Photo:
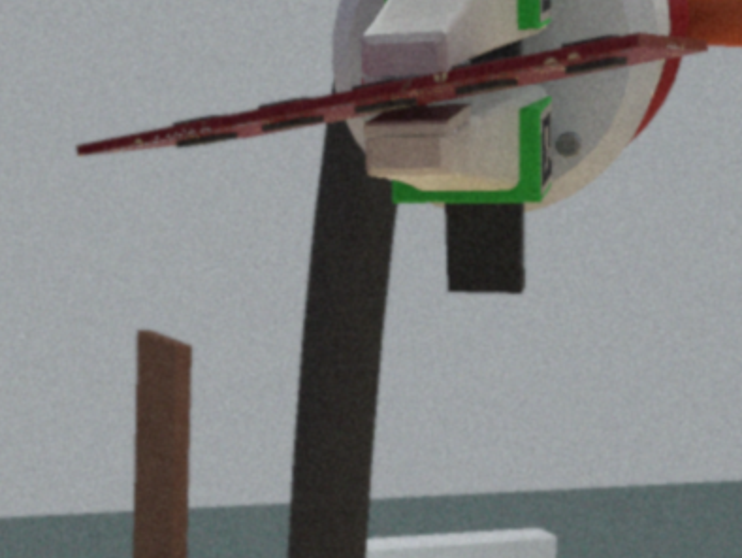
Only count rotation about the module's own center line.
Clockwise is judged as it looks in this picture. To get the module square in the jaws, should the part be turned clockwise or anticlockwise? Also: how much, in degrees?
9° clockwise
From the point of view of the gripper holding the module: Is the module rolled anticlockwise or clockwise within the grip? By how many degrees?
9° clockwise
